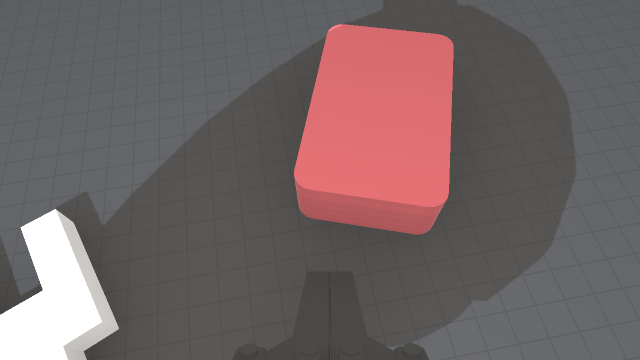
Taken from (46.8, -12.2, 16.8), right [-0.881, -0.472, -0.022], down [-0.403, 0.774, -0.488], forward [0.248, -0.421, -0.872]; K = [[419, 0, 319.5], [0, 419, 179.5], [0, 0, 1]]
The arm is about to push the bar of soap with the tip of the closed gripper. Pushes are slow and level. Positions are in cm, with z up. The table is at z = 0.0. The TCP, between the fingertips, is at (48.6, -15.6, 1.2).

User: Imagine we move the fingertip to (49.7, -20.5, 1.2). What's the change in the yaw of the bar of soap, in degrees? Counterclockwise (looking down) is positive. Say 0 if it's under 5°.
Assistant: 0

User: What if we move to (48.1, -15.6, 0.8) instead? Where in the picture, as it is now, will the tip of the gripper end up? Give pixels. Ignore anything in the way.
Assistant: (341, 304)
